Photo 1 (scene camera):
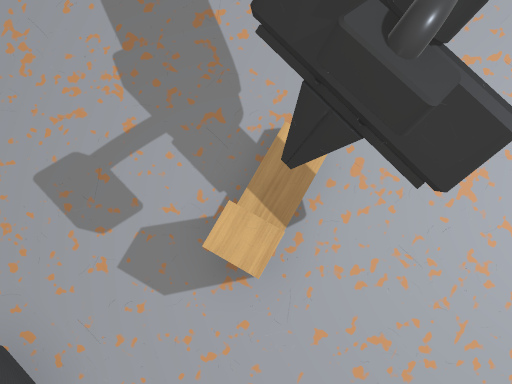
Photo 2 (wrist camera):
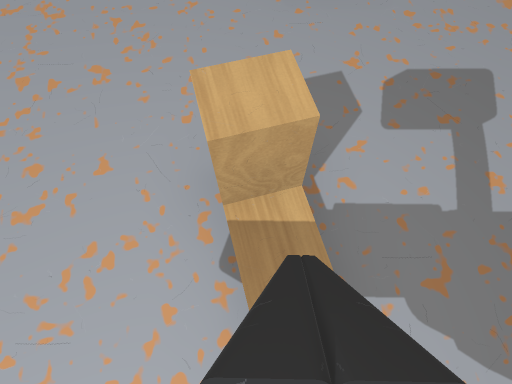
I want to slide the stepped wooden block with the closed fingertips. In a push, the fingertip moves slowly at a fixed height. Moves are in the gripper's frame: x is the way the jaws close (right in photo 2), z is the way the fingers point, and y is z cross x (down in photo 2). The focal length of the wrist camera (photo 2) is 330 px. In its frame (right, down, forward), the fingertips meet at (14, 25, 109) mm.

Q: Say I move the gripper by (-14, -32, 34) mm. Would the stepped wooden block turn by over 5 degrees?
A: No.

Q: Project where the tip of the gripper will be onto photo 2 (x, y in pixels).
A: (258, 149)

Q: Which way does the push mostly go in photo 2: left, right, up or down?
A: up

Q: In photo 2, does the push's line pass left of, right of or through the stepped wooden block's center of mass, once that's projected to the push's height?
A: Through it
